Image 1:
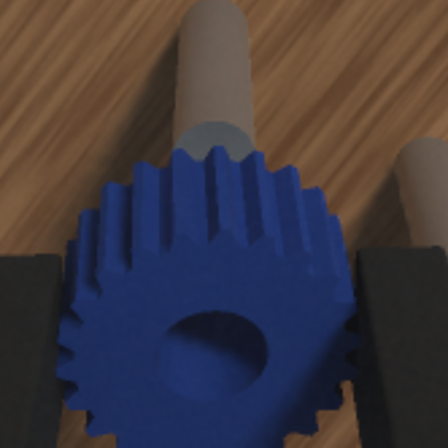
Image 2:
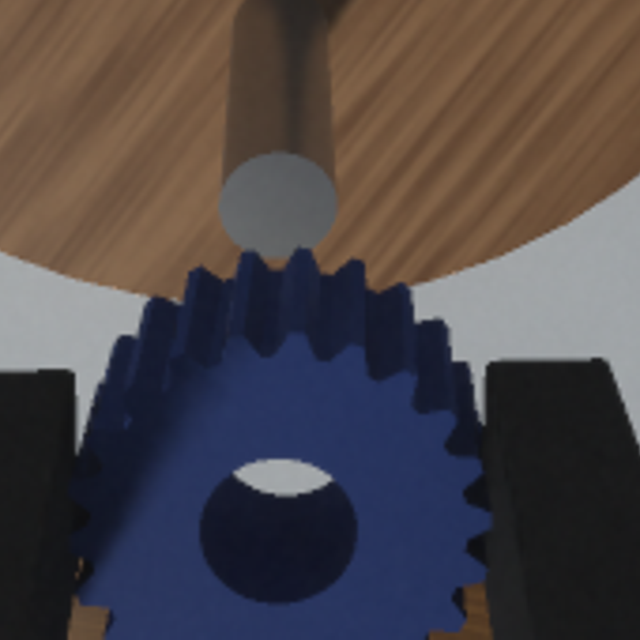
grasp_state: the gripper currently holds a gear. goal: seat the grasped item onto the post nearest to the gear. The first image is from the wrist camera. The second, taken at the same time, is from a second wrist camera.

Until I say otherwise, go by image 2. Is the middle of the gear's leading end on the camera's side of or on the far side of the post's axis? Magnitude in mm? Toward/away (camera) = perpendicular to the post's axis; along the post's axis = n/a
4 mm to the far side

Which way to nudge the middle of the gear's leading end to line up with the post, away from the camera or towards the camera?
Towards

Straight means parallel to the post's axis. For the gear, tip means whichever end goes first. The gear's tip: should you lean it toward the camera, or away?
toward

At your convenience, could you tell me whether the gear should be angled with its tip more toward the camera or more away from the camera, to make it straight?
Toward
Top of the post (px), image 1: (214, 159)
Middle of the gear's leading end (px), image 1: (206, 263)
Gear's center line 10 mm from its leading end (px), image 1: (210, 330)
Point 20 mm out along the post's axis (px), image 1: (213, 248)
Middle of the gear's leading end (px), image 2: (286, 429)
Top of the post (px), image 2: (278, 206)
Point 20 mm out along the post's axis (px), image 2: (277, 328)
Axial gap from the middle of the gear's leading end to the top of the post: 28 mm
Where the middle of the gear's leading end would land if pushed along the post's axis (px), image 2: (286, 241)
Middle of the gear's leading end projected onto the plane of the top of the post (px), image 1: (207, 133)
